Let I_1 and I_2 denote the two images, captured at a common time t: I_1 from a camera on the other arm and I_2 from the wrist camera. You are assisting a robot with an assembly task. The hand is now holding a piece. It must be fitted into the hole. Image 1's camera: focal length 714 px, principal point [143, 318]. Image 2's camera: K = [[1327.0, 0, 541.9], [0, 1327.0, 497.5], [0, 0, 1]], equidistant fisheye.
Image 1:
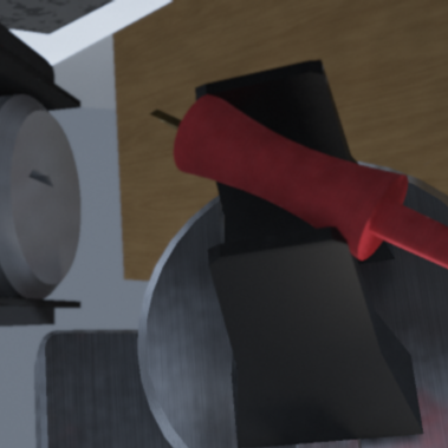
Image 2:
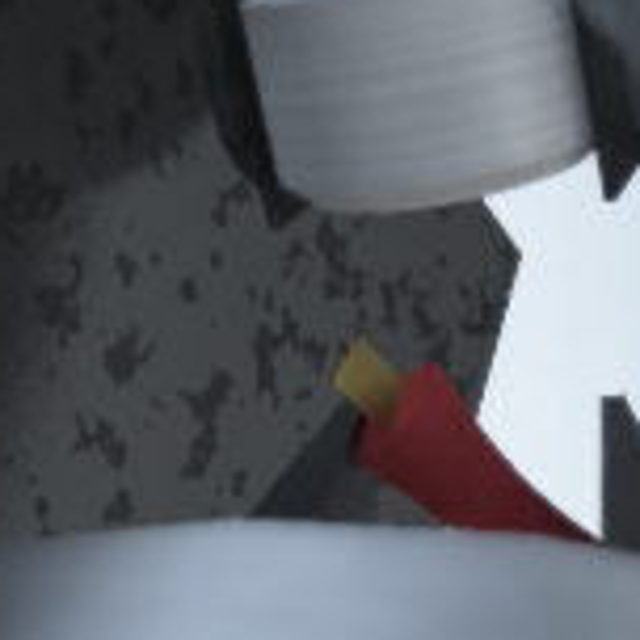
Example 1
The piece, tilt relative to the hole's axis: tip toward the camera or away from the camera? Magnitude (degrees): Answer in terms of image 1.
20 degrees away
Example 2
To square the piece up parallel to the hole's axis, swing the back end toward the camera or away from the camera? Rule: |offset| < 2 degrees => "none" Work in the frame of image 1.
Away
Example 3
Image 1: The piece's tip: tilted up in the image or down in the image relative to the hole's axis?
Up
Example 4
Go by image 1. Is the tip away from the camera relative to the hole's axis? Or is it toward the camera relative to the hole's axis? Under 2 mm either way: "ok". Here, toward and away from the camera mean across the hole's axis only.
Away
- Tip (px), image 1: [162, 117]
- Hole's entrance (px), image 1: [41, 176]
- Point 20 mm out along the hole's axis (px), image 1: [197, 167]
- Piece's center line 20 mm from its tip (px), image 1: [293, 177]
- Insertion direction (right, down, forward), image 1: [-0.96, 0.00, 0.28]
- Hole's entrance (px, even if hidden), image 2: [436, 162]
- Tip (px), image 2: [342, 360]
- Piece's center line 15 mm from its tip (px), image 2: [465, 481]
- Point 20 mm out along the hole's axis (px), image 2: [480, 389]
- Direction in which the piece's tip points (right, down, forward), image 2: [-0.65, -0.65, -0.40]
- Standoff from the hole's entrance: 14 mm
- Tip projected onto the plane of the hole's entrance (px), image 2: [304, 198]
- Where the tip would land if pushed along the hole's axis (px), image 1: [63, 125]
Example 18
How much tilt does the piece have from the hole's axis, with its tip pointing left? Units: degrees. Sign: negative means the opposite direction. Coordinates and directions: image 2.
31
